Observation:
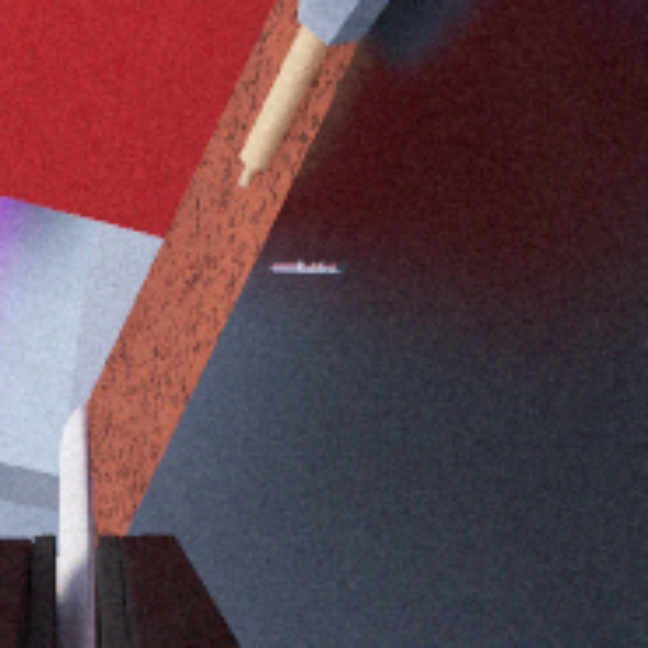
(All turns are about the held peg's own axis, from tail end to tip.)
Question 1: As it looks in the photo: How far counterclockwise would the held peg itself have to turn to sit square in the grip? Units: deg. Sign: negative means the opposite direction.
17.5
